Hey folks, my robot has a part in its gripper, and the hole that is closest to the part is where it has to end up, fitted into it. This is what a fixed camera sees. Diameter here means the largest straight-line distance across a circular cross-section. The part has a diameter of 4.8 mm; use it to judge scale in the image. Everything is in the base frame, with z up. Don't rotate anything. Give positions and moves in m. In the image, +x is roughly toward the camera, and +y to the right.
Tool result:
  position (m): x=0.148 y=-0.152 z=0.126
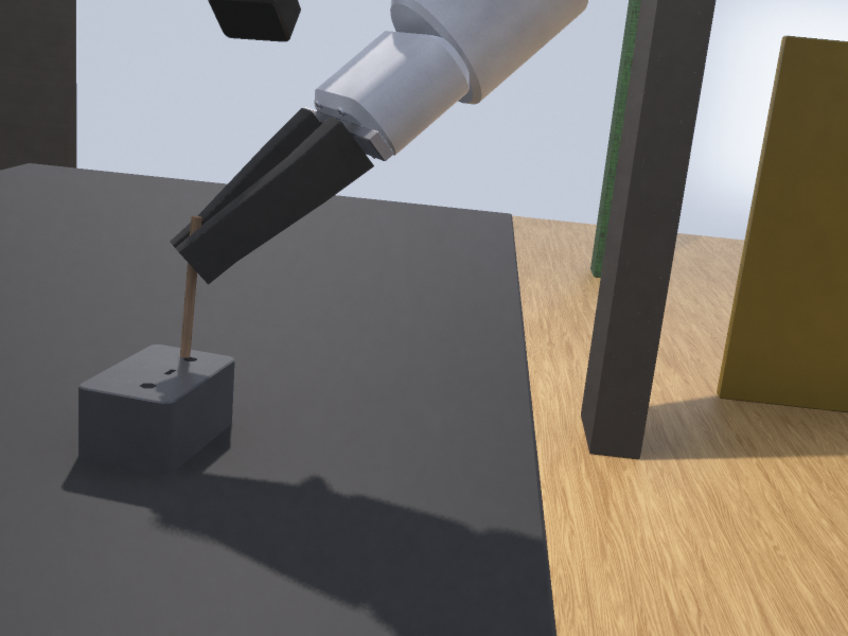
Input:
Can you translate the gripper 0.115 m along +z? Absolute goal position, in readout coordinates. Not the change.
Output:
x=0.148 y=-0.152 z=0.241
